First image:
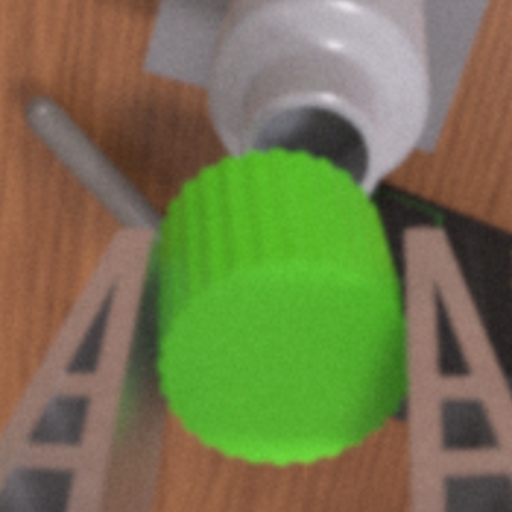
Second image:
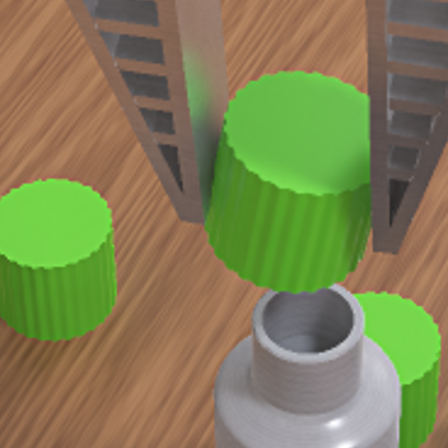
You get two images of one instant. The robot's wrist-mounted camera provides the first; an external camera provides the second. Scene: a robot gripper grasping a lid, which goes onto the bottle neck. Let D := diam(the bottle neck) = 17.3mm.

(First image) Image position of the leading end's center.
(270, 249)

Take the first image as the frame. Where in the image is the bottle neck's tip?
(310, 159)

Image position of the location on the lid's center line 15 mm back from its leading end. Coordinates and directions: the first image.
(282, 330)

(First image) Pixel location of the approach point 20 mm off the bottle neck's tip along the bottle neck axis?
(300, 248)

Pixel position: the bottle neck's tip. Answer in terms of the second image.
(307, 318)

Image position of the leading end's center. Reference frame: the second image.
(285, 229)

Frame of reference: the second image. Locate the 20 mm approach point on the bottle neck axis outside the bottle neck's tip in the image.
(308, 227)

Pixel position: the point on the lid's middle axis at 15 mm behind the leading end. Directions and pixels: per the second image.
(301, 160)

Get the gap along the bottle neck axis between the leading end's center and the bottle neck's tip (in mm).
19

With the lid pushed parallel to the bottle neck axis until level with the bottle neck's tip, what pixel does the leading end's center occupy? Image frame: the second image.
(285, 317)

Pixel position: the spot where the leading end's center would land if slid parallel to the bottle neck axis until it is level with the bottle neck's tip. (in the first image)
(283, 163)

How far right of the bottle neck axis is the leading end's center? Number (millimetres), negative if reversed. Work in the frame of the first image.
-3

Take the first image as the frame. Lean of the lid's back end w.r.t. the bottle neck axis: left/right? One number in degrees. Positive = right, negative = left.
+9.0

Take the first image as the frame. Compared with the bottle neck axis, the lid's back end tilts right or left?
Right

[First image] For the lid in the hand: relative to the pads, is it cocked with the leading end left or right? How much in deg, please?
9.1° left

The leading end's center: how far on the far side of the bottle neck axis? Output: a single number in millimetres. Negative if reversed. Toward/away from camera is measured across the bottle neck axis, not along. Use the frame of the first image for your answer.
+1

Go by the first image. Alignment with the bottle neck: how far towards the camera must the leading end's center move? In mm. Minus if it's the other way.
+1
